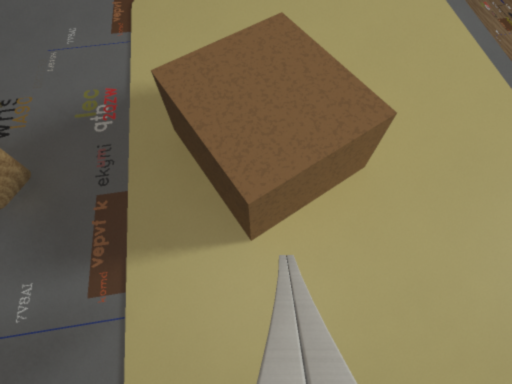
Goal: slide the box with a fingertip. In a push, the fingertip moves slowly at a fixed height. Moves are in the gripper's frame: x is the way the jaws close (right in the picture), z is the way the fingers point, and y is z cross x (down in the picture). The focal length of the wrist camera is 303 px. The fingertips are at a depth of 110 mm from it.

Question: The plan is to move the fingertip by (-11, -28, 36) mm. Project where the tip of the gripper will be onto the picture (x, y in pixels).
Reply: (255, 154)

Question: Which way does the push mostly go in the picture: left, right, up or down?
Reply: up

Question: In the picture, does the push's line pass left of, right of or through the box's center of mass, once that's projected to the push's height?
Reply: Left of it

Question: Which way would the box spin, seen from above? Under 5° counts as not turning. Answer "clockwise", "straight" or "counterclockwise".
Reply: clockwise
